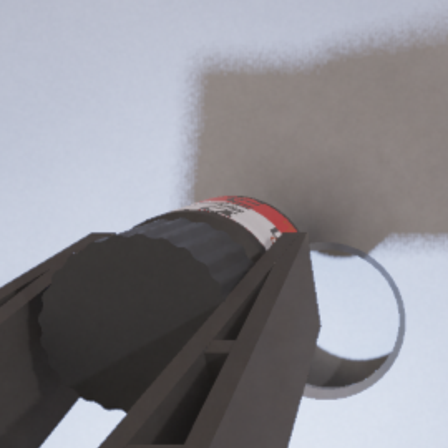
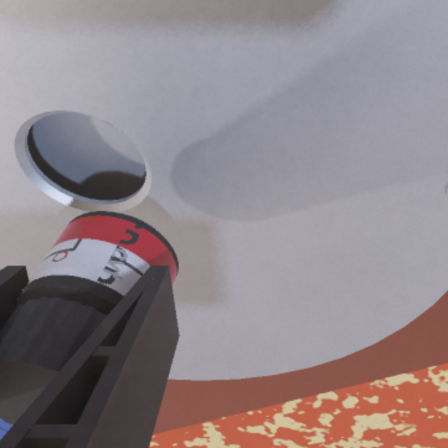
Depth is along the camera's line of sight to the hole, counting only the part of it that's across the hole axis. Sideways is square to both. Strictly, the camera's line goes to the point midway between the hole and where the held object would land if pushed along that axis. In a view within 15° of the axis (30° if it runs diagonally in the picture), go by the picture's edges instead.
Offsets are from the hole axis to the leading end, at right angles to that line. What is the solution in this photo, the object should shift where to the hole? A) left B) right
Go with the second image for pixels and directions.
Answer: A

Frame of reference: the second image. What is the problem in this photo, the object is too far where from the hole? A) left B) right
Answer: B

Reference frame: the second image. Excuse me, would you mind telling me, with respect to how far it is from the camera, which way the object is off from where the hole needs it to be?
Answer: Too far from the camera

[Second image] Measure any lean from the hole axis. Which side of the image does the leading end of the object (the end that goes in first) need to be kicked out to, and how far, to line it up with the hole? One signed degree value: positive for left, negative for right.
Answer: 4°
